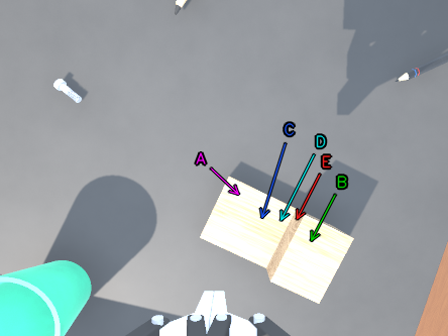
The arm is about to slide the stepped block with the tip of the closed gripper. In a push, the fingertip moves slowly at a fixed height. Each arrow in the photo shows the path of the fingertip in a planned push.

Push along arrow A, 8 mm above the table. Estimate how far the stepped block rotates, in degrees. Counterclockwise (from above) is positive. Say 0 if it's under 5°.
0
